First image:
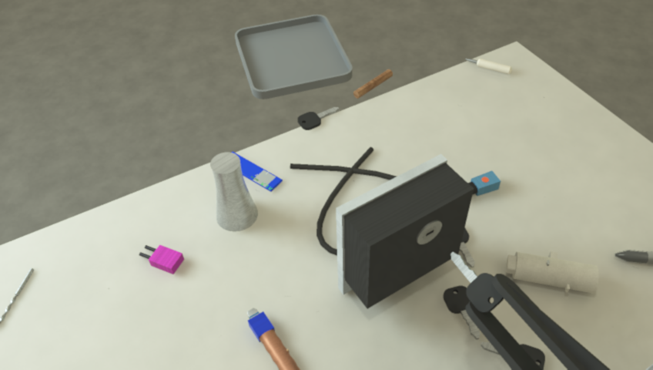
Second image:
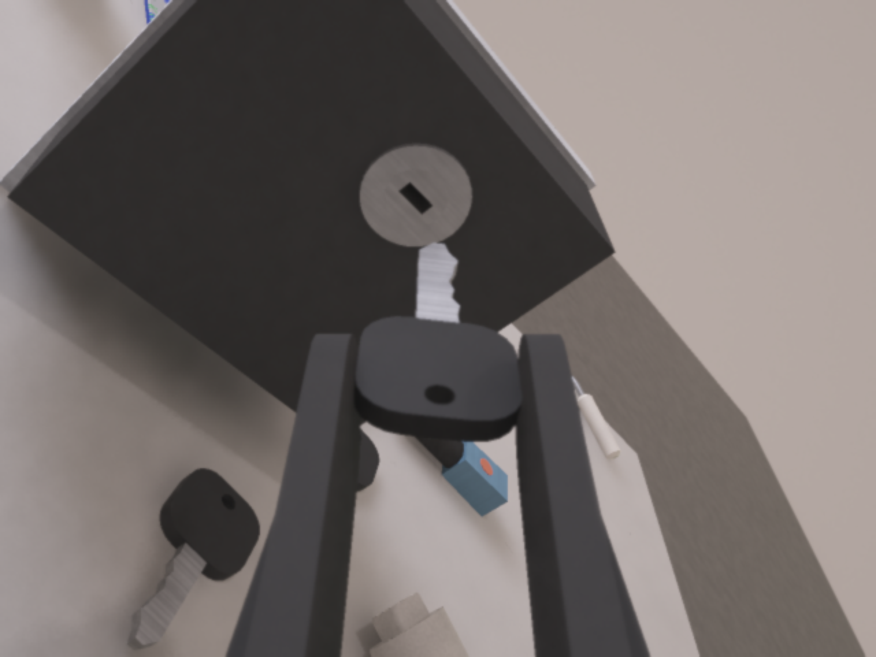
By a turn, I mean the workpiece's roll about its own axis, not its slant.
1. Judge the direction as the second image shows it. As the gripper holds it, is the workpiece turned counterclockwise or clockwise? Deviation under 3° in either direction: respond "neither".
clockwise

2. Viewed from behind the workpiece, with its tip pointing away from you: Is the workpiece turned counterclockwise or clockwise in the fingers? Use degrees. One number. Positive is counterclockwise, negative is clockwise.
-8

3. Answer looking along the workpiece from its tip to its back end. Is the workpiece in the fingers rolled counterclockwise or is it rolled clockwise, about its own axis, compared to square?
counterclockwise

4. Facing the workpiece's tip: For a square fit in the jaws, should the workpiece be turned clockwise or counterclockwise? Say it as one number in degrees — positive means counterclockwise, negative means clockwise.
-8
